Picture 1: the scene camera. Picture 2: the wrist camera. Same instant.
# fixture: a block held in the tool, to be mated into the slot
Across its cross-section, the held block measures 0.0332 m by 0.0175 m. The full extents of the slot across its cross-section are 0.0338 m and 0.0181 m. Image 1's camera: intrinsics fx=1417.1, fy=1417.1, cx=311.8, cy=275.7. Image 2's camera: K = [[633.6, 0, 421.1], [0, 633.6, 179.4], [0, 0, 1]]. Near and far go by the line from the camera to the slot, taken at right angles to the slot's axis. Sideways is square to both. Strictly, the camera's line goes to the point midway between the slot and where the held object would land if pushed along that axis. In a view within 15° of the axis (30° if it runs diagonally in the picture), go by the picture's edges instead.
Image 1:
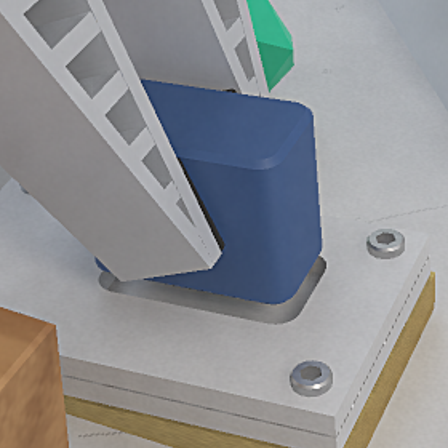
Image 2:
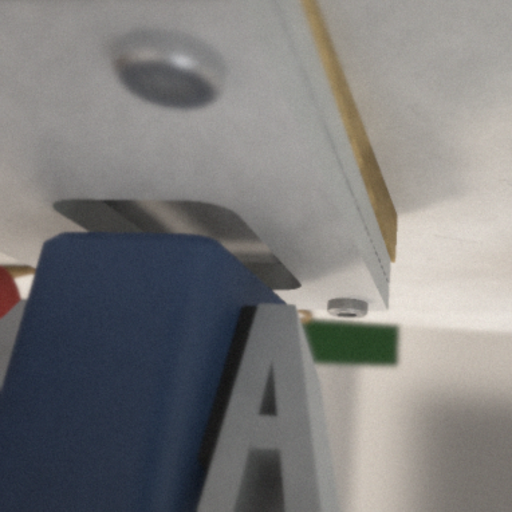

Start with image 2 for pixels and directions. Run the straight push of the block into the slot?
Yes. It's lined up and straight, so guide it straight in.
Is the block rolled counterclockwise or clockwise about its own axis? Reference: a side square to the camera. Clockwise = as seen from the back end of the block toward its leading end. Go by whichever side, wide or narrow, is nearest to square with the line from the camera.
Counterclockwise
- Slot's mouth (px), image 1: (212, 272)
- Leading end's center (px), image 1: (209, 258)
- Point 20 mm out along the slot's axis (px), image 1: (198, 165)
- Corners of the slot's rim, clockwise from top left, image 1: (141, 221), (333, 256), (291, 328), (90, 287)
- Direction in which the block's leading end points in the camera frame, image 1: [0.06, 0.78, 0.62]
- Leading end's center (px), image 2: (192, 277)
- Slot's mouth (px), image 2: (198, 253)
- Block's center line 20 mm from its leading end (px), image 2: (157, 468)
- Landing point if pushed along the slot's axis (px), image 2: (197, 253)
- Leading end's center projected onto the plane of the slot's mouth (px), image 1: (211, 272)
